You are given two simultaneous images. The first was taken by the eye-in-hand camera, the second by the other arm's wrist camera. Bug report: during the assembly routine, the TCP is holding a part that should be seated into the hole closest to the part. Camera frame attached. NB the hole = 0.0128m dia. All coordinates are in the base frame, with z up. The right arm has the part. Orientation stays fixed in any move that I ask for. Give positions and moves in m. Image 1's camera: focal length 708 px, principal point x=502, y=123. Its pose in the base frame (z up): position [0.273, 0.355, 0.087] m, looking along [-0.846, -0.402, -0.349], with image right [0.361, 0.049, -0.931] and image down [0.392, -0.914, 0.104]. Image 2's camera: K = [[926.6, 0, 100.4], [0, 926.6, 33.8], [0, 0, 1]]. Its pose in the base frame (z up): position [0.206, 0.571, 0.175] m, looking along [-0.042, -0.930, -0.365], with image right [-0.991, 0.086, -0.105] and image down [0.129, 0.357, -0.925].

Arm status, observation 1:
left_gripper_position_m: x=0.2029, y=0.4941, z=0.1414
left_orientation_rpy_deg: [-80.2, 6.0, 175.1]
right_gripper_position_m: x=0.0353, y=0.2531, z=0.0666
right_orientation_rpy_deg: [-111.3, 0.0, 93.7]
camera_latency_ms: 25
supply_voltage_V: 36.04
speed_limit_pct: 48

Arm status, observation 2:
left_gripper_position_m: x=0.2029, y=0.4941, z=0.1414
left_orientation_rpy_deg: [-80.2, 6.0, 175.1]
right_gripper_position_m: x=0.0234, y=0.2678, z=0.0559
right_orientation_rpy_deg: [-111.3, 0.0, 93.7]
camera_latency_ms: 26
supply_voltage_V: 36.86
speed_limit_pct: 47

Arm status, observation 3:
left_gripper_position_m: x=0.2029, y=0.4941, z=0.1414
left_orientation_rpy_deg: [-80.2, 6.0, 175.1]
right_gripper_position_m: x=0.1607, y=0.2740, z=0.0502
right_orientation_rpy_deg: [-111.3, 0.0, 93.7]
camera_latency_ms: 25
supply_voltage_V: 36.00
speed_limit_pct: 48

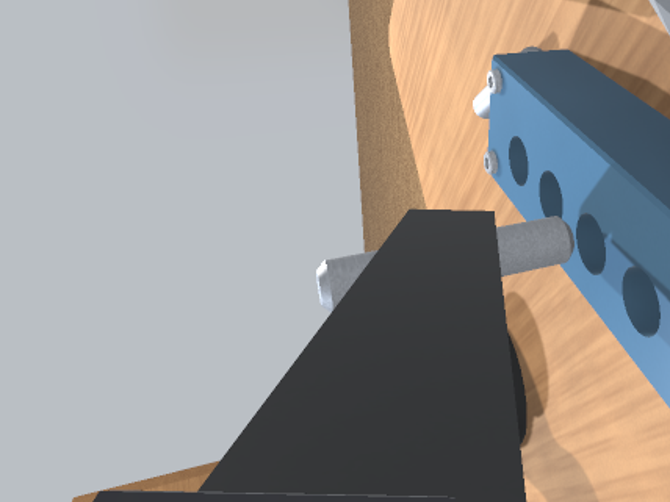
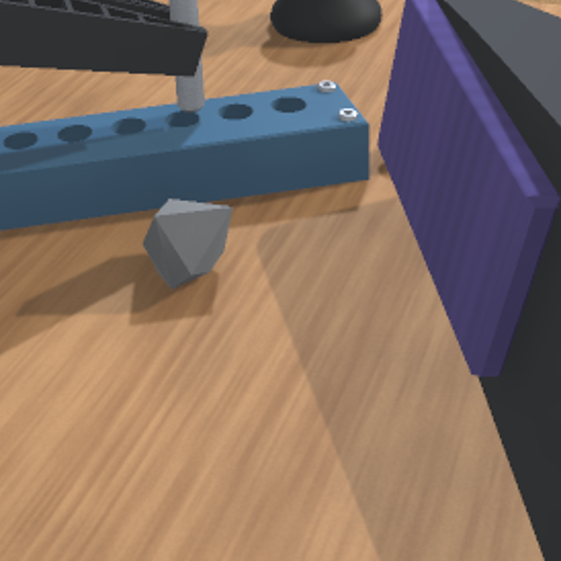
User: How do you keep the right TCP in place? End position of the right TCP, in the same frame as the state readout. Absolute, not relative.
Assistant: x=0.1607, y=0.2740, z=0.0502
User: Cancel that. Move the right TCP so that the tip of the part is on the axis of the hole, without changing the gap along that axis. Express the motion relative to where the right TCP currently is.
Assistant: x=0.0037, y=0.0002, z=0.0000
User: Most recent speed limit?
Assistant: 48%
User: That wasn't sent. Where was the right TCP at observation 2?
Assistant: x=0.0234, y=0.2678, z=0.0559
